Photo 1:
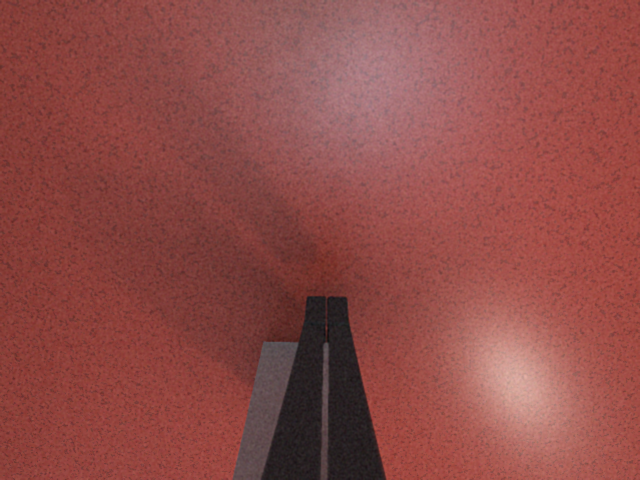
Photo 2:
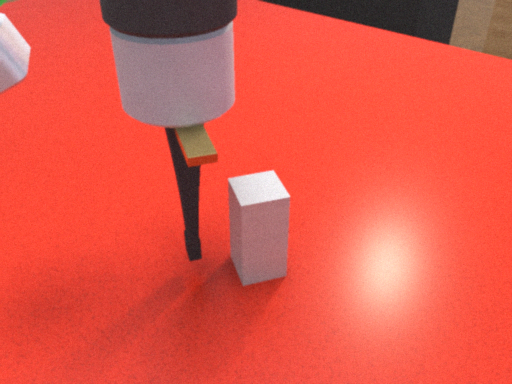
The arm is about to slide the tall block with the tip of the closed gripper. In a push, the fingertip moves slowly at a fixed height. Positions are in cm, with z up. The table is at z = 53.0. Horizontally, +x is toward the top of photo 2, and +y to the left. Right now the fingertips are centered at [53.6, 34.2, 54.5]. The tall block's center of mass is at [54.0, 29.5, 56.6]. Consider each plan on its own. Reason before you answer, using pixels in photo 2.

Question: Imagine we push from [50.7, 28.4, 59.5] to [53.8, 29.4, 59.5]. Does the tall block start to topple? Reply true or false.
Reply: Center of mass: [258, 228]
Path: [276, 225] to [260, 196]
The push is 6.5 cm up, and the edge of the base is 1.7 cm past the center of mass.
Tipping takes table friction over about 0.3, and most tables have more.
Answer: true

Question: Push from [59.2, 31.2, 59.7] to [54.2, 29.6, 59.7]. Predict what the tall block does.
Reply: Center of mass: [258, 228]
Path: [235, 152] to [256, 190]
The push is 6.7 cm up, and the edge of the base is 1.7 cm past the center of mass.
Tipping takes table friction over about 0.3, and most tables have more.
Answer: It starts to tip over.
